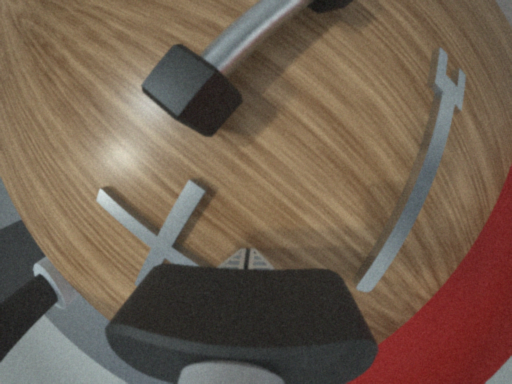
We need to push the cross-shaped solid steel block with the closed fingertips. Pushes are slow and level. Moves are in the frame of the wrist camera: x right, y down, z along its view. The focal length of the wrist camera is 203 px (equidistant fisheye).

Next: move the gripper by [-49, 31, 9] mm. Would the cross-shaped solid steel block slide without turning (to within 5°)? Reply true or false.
false
